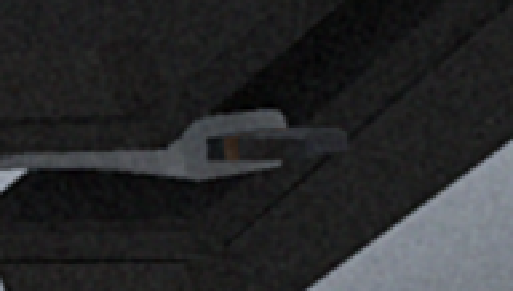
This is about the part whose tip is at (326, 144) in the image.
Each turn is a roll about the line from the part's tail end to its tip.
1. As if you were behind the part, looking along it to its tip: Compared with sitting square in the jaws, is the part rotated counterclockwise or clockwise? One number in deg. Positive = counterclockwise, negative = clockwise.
23
